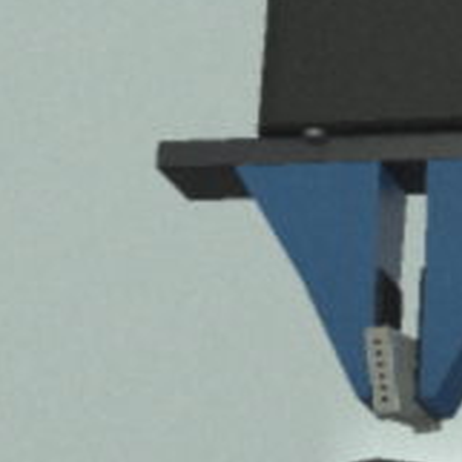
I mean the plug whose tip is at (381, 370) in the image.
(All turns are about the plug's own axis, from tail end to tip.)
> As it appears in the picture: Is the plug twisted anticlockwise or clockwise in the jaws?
Anticlockwise
